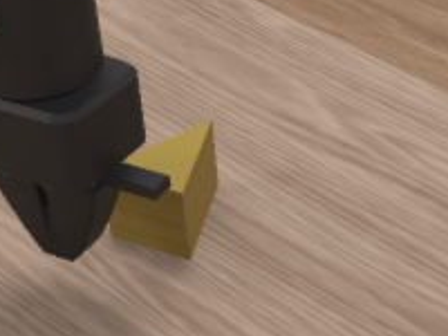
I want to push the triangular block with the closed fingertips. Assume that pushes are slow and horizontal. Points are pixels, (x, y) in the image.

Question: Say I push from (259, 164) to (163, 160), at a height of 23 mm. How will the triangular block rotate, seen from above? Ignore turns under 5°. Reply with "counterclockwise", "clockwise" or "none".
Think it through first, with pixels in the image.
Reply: In the image, it goes mostly left.
The center of mass is at (169, 193). Projected to the push's height, it's at (168, 182).
The push's line passes above the center of mass.
Pushing left, above the center of mass, turns it counterclockwise.
Answer: counterclockwise
